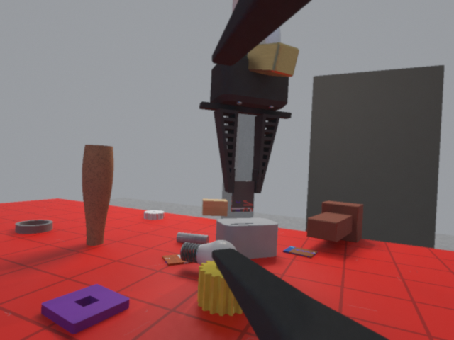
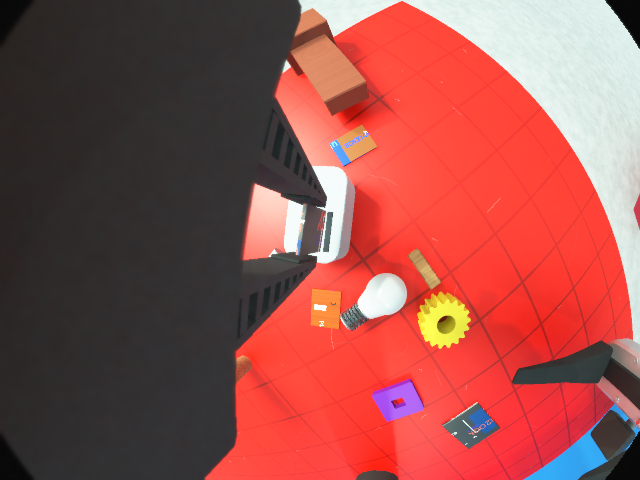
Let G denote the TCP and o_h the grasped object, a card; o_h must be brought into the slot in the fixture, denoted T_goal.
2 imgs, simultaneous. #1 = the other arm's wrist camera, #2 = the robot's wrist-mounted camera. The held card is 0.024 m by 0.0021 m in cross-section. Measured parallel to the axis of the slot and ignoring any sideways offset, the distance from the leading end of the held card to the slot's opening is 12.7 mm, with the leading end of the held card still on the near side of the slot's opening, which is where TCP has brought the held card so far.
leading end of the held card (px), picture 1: x=242, y=211
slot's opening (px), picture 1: x=241, y=223
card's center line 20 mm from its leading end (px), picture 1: x=243, y=192
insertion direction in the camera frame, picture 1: [-0.05, 1.00, 0.01]
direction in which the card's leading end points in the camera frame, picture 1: [-0.04, 1.00, 0.01]
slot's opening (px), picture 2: x=328, y=231
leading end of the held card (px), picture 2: x=321, y=231
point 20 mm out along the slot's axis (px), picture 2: x=318, y=230
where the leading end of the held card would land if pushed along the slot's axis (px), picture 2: x=327, y=231
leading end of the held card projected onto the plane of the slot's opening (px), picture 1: x=241, y=223
